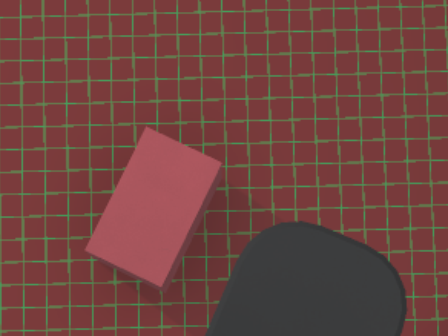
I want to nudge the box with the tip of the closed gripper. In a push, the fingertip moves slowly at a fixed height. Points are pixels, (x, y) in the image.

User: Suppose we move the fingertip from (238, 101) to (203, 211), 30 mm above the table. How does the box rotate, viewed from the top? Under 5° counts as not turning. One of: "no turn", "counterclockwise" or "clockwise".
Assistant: clockwise
